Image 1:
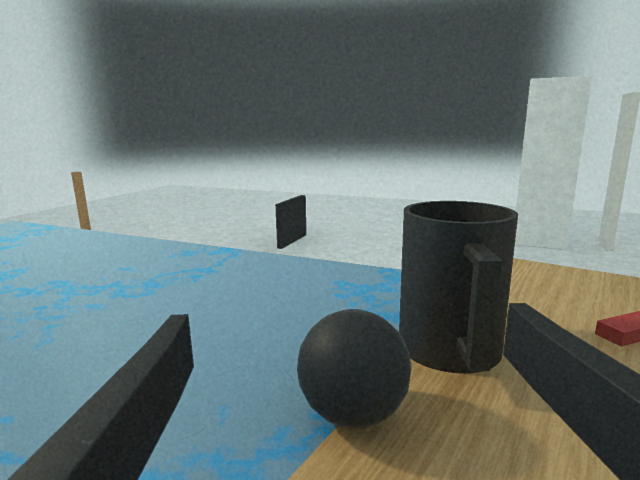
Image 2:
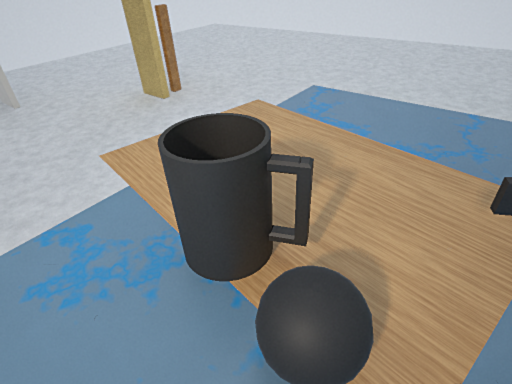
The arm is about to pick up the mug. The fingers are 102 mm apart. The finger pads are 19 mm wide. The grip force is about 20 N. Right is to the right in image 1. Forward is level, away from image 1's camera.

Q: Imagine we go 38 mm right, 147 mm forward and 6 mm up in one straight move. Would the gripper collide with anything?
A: Yes
